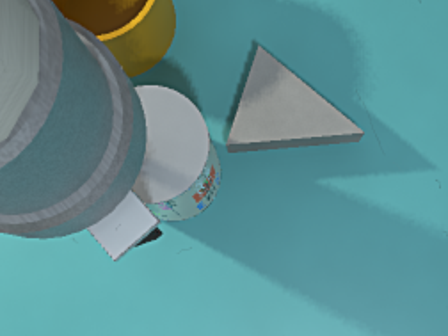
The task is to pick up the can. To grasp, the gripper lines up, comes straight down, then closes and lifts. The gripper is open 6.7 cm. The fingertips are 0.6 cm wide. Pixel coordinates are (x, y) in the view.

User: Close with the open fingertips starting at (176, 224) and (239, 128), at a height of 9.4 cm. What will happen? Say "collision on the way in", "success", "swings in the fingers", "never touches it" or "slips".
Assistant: slips
